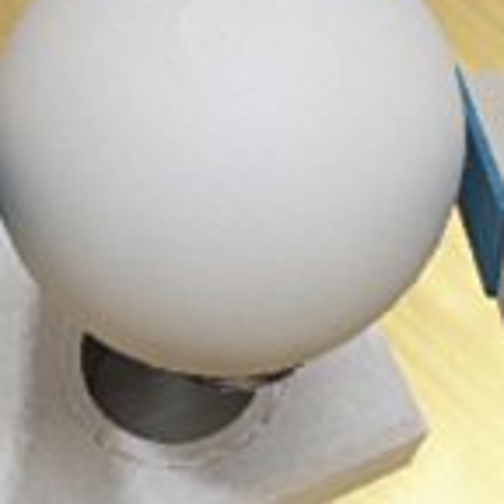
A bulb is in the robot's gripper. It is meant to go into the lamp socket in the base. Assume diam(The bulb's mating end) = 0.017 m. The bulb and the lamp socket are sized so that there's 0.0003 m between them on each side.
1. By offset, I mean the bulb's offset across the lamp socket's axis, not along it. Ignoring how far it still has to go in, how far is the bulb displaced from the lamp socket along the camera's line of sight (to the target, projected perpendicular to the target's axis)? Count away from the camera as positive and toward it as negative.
+0.8 mm
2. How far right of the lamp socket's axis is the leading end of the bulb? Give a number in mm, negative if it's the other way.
6.1
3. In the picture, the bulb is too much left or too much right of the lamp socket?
Too much right
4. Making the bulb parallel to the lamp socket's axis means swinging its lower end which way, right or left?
Left
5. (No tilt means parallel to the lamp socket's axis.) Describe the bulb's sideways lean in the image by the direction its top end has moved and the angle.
Left, 2°
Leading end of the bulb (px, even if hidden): x=238, y=302
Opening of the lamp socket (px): x=173, y=353
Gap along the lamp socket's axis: 13.1 mm
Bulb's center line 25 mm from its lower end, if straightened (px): x=241, y=200
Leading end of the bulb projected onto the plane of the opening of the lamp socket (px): x=237, y=343
